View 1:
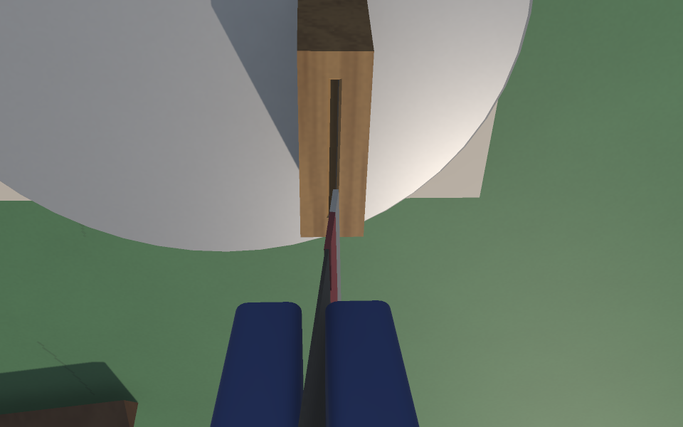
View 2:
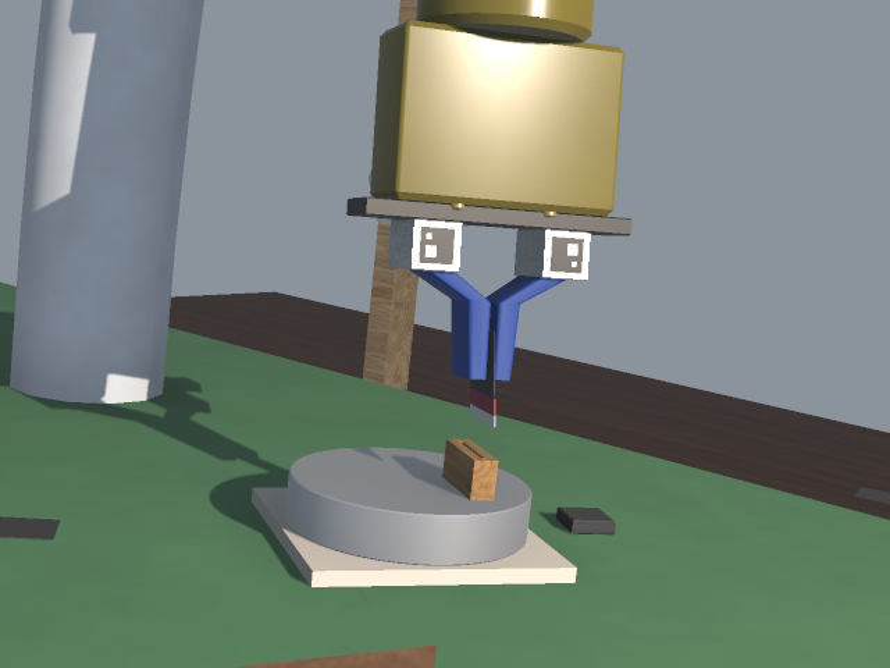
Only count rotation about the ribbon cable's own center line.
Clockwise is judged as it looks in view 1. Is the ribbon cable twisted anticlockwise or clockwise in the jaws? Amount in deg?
Anticlockwise, 2 degrees
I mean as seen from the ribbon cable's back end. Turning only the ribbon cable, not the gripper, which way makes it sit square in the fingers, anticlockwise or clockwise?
Clockwise
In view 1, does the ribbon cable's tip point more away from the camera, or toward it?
Away
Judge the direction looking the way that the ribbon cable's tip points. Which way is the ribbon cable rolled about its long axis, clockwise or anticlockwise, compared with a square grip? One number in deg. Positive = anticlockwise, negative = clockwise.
2
